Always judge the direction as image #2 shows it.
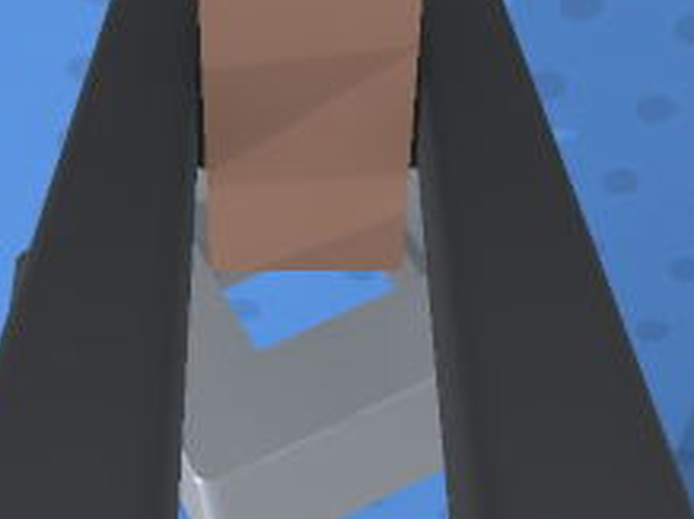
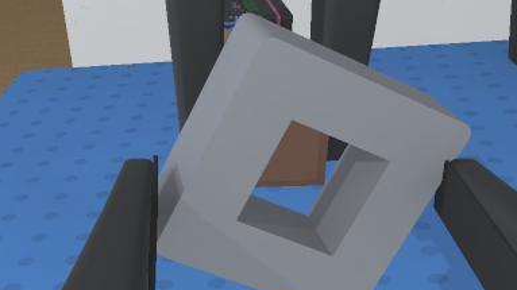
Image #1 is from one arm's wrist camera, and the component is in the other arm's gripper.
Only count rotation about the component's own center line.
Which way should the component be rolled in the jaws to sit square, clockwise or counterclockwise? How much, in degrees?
Counterclockwise, 26°
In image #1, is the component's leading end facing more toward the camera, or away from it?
Toward
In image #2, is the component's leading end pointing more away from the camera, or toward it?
Away
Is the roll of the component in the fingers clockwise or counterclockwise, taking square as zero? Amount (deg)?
Clockwise, 26°
